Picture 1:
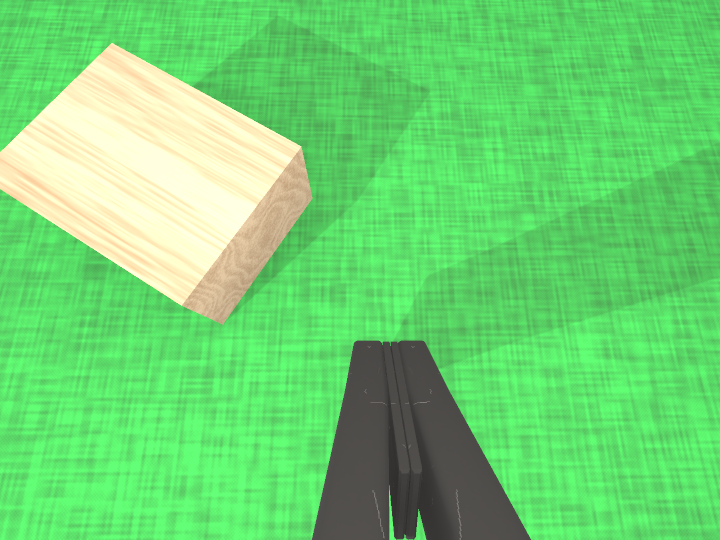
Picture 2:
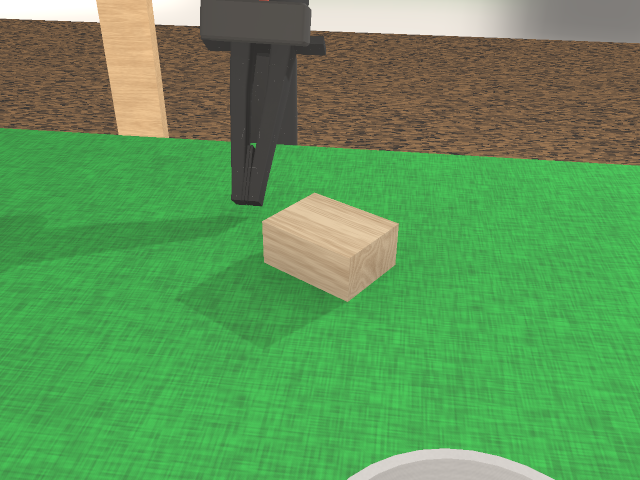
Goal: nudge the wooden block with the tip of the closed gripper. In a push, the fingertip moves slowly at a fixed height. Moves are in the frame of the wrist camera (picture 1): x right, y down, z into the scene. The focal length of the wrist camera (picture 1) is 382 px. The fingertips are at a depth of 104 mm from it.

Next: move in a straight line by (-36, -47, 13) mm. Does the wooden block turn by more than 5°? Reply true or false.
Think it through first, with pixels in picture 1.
The push goes from (388, 368) to (268, 203).
In picture 1, it goes mostly up.
The center of mass is at (169, 188). Projected to the push's height, it's at (174, 194).
The push's line passes right of the center of mass.
Pushing up, right of the center of mass, turns it counterclockwise.
Answer: true
